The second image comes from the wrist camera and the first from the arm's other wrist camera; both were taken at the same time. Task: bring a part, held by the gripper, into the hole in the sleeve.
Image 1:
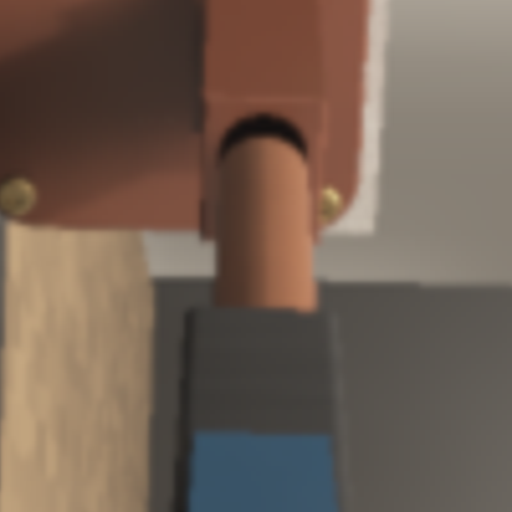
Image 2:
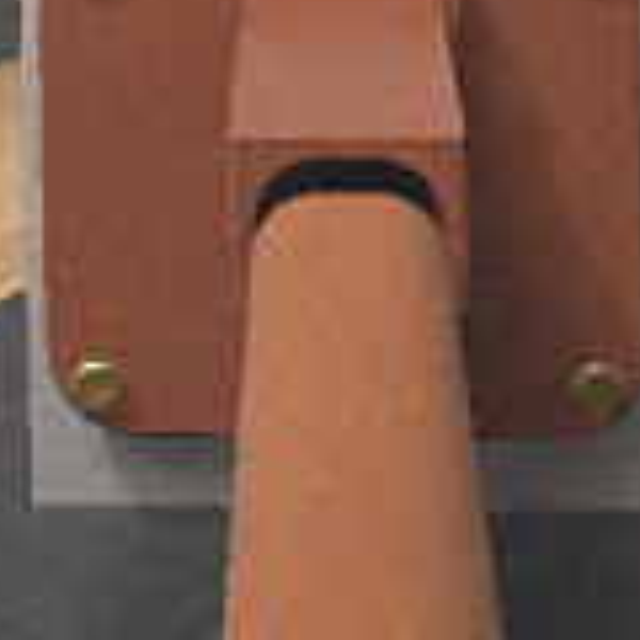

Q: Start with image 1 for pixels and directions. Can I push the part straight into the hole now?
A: Yes. It's lined up and straight, so guide it straight in.
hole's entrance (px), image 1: [262, 173]
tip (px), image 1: [261, 197]
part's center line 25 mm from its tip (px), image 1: [262, 290]
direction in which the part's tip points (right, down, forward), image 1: [0.00, -0.47, 0.88]
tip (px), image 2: [349, 264]
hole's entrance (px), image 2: [348, 225]
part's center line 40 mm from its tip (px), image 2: [358, 540]
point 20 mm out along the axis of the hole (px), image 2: [351, 335]
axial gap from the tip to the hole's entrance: 7.5 mm
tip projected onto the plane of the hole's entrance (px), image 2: [348, 226]
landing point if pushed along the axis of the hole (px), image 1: [261, 173]
